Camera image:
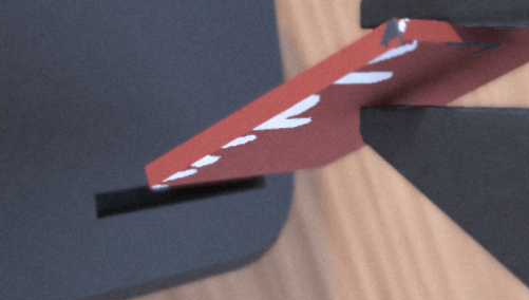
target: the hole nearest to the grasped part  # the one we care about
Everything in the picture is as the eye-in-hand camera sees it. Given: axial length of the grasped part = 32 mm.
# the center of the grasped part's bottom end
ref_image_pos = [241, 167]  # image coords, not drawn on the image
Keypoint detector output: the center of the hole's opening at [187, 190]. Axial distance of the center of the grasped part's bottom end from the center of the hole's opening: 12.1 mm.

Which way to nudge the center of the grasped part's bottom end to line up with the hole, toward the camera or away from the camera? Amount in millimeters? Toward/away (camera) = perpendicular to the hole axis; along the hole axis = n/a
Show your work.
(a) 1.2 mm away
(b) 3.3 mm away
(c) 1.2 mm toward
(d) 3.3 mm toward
Leading end at [241, 167], hole at [187, 190]
Gap along the axis ≈ 12.1 mm
Pushed straight in, it lands at [162, 175]
Its miss has a component of 23.5 px toward the camera
Scale that way ≈ 7.1 px/mm
Offset = 23.5 / 7.1 = 3.3 mm
Answer: b
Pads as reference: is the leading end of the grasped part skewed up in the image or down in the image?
down
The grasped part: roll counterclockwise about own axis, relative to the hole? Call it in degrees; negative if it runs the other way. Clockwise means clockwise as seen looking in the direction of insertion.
-2
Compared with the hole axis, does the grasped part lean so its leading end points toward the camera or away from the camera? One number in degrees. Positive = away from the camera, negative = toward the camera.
1
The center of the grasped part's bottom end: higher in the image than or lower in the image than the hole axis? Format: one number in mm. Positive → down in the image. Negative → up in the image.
-1.9
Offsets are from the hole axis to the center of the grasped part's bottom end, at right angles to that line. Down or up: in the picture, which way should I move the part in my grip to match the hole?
down
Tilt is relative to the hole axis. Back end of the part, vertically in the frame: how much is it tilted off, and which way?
17°, up
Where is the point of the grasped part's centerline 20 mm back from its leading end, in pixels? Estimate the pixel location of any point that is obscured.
[383, 89]
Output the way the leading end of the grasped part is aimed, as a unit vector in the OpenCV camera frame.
[-0.72, 0.40, 0.57]
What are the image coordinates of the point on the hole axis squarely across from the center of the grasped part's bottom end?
[266, 184]
